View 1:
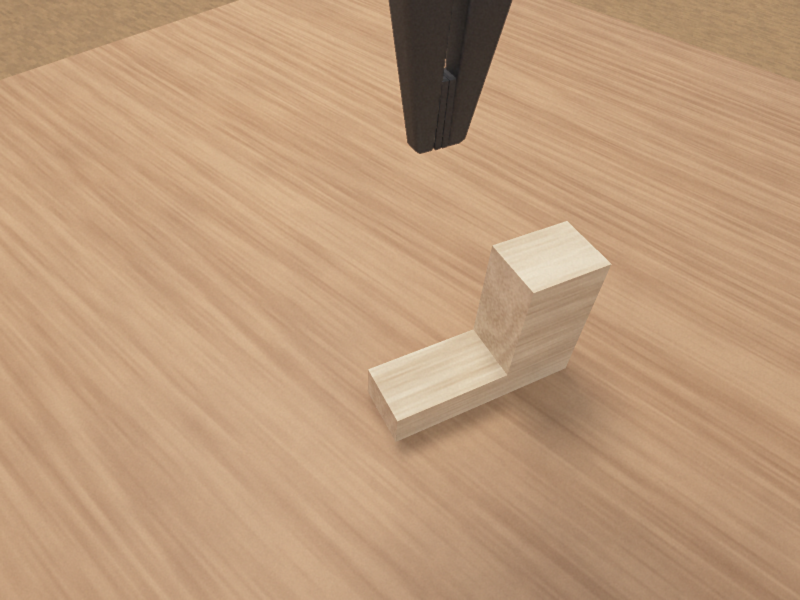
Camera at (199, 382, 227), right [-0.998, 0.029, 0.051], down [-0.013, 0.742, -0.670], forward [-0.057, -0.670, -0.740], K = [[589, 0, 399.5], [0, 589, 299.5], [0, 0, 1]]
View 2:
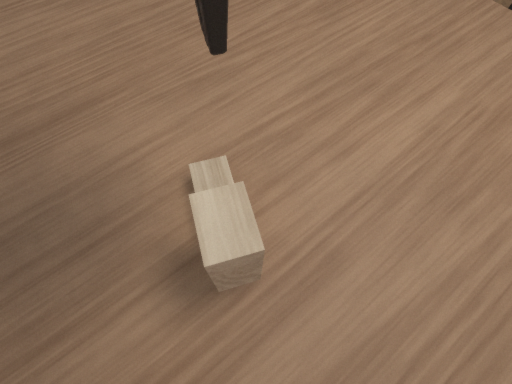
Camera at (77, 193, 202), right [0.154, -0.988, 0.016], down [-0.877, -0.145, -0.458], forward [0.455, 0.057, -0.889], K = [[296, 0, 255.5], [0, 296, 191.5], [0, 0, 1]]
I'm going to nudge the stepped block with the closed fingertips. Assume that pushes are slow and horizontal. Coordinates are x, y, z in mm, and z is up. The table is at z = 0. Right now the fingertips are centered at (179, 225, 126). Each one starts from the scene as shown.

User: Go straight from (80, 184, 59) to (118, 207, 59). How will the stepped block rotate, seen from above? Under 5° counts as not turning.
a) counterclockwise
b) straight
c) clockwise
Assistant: b

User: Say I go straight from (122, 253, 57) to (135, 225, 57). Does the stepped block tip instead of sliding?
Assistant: Yes

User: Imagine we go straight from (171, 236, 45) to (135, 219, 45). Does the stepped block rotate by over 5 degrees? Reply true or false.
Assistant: false

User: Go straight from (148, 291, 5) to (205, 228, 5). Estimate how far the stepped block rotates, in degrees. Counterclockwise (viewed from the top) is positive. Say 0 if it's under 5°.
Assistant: -31

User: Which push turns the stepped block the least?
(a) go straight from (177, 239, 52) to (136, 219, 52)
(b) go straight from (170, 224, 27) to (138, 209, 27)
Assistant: (a)

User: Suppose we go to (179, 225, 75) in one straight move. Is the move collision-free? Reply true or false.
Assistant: true

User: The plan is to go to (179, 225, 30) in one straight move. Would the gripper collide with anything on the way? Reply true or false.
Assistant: false
